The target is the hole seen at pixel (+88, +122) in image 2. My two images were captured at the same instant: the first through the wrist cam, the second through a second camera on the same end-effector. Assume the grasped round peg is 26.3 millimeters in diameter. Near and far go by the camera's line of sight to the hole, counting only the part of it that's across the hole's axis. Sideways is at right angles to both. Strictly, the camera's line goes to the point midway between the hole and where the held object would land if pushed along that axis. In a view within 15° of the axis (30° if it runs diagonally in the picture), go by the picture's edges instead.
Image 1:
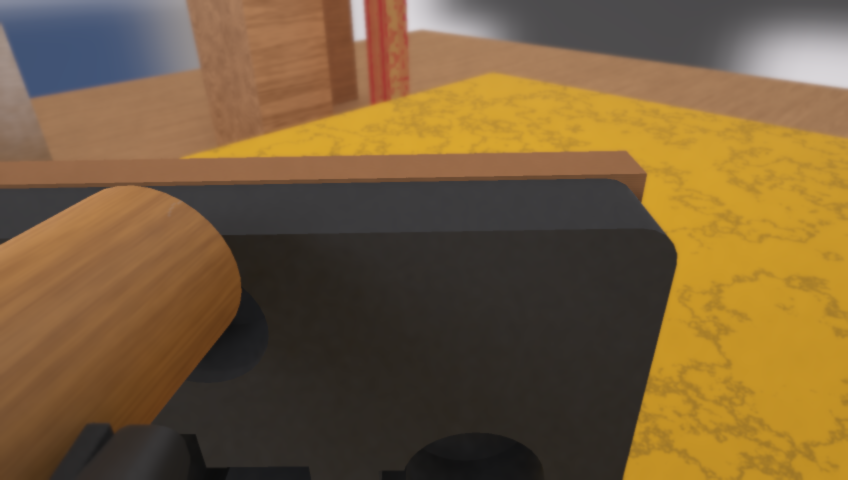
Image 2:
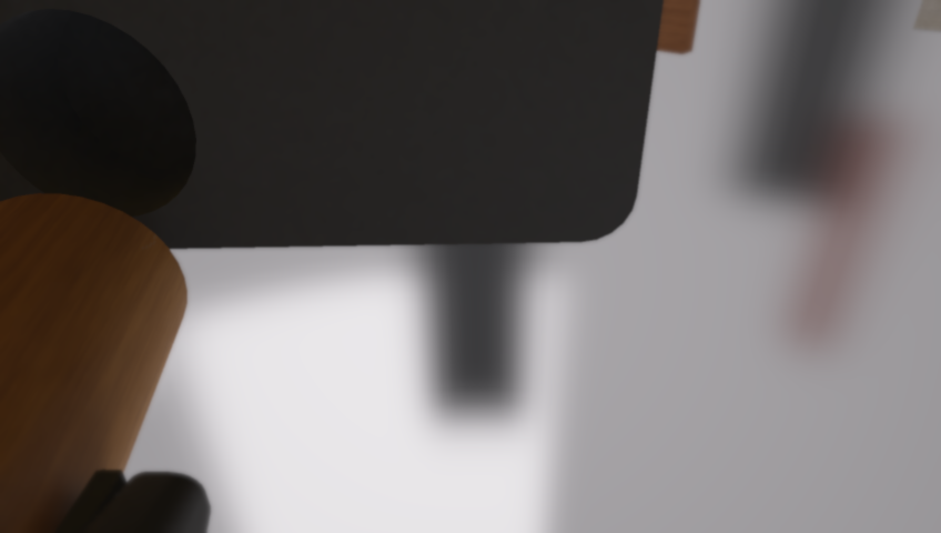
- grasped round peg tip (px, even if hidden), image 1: [162, 263]
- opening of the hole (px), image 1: [192, 327]
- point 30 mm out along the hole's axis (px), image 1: [108, 472]
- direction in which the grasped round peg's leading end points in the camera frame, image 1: [0.15, -0.45, 0.88]
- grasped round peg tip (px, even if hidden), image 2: [83, 276]
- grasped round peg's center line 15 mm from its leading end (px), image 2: [33, 351]
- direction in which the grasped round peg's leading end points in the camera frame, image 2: [-0.15, -0.55, 0.82]
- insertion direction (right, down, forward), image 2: [0.00, -0.52, 0.86]
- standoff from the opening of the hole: 8 mm
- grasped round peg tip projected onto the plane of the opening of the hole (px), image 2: [113, 247]
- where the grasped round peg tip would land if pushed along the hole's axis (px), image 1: [183, 237]
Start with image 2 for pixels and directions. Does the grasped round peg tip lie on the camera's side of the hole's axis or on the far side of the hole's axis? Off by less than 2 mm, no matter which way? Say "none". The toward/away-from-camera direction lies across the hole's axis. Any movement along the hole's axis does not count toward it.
far side
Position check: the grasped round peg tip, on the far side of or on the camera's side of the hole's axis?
far side
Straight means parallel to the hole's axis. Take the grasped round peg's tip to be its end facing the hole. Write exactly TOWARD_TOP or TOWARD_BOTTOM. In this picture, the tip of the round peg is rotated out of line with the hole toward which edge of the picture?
TOWARD_TOP
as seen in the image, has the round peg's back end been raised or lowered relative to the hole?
it's been lowered.
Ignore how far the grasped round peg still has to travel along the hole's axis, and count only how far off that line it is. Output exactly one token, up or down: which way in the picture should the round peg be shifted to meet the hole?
up
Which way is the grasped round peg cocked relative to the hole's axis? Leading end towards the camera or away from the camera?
away
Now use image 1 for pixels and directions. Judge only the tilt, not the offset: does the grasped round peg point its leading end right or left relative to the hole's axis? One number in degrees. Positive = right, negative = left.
9
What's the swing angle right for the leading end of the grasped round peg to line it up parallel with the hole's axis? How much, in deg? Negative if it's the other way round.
-9
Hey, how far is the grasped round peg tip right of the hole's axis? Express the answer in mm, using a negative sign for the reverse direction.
-9
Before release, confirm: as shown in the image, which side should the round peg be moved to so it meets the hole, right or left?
Right
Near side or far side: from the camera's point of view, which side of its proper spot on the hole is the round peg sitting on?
Near side
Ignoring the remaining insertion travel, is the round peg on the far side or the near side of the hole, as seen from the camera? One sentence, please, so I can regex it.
It is on the near side.
